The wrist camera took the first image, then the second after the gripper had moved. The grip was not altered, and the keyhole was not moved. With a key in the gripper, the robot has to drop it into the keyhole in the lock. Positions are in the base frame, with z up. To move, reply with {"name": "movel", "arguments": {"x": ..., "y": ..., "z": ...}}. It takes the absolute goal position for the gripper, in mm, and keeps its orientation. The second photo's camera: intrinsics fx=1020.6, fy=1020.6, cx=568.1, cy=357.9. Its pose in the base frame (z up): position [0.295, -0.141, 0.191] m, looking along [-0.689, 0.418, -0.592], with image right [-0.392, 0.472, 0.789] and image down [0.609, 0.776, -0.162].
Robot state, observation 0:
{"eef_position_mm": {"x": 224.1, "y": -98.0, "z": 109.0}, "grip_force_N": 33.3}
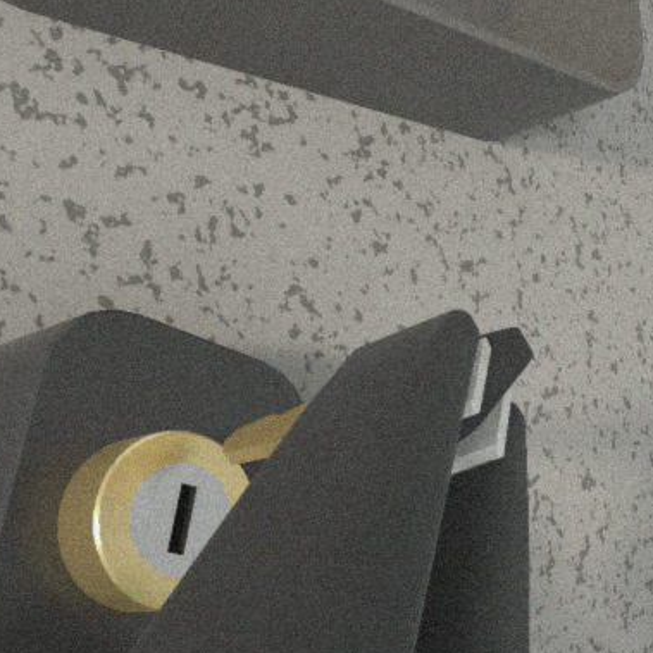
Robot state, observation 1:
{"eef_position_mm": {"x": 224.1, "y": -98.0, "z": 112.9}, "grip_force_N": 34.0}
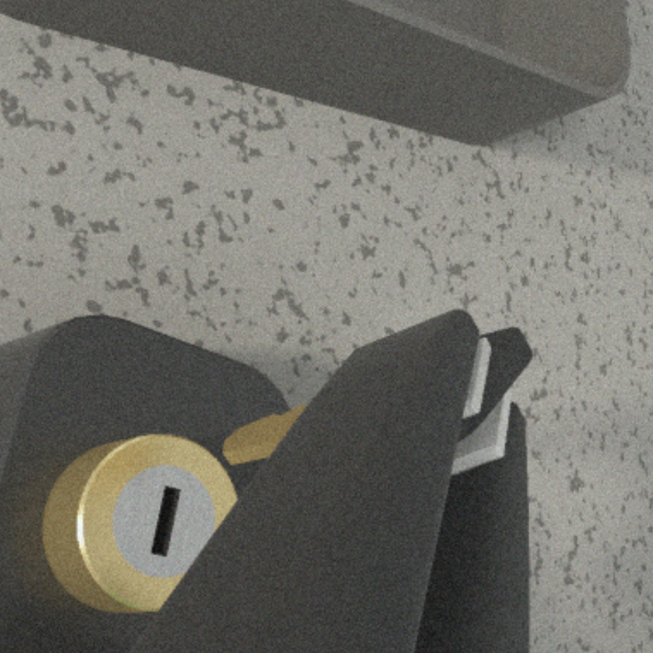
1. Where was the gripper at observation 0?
{"x": 224.1, "y": -98.0, "z": 109.0}
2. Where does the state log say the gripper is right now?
{"x": 224.1, "y": -98.0, "z": 112.9}
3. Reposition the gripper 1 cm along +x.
{"name": "movel", "arguments": {"x": 234.1, "y": -98.0, "z": 112.9}}
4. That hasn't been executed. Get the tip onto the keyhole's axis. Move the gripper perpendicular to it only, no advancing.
{"name": "movel", "arguments": {"x": 233.5, "y": -93.8, "z": 112.9}}
